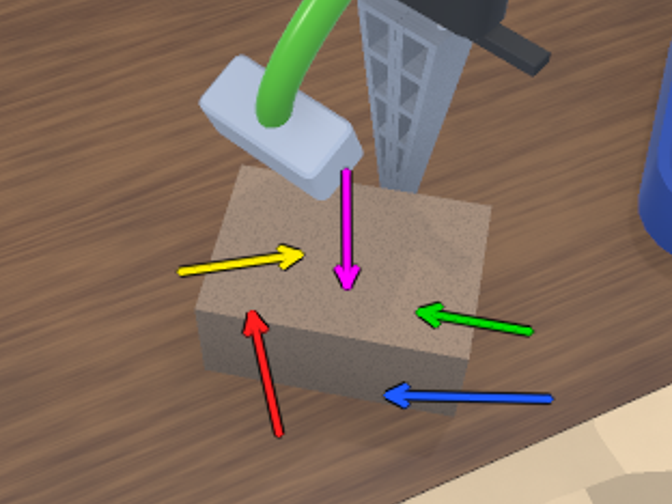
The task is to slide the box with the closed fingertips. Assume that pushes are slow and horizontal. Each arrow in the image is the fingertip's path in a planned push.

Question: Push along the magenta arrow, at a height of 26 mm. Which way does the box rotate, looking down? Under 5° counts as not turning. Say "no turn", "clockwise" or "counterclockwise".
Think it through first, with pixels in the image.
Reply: The push goes from [346, 171] to [347, 285].
In the image, it goes mostly down.
The center of mass is at [346, 289].
The push's line passes through the center of mass.
Pushing down, through the center of mass, slides it with almost no turn.
Answer: no turn
